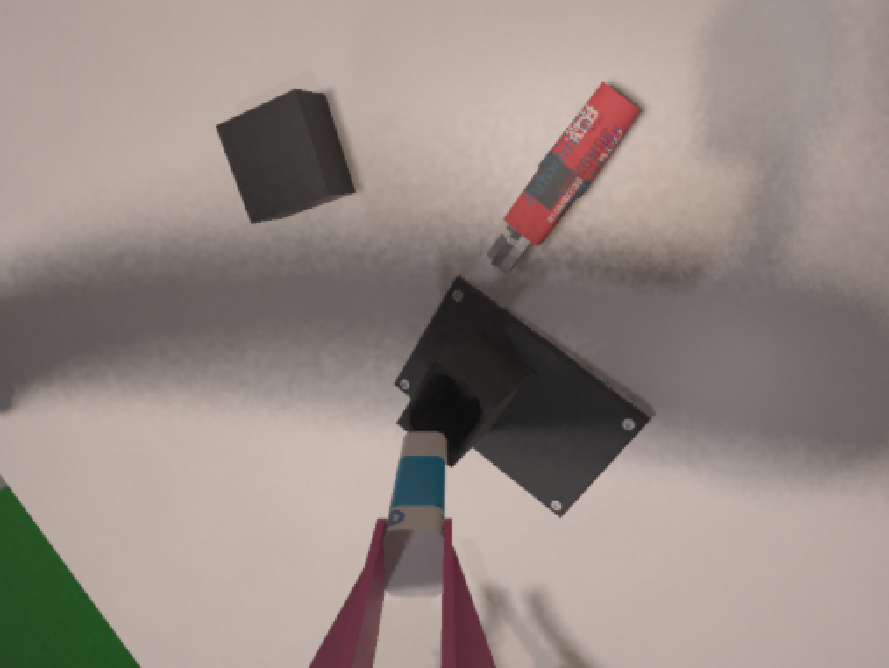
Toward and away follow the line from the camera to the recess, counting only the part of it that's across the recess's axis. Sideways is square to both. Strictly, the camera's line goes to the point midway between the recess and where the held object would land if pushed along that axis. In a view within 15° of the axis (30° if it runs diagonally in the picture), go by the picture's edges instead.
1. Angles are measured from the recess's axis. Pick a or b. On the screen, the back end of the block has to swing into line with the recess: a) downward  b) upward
b
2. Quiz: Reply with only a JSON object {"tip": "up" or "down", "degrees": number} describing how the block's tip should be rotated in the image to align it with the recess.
{"tip": "down", "degrees": 16}
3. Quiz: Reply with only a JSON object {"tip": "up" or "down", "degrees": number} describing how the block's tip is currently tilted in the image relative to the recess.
{"tip": "up", "degrees": 16}
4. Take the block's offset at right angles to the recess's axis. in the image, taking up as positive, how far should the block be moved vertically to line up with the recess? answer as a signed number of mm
+7.7 mm
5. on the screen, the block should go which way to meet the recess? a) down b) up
b
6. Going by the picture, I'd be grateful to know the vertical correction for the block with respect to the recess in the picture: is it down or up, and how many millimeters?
Up, 7.7 mm
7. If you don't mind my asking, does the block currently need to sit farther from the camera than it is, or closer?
closer
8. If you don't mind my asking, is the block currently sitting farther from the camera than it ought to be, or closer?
farther
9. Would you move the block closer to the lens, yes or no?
Yes
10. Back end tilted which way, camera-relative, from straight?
Toward the camera.
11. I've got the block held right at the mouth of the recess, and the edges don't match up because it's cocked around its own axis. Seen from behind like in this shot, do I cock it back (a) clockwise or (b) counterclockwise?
a
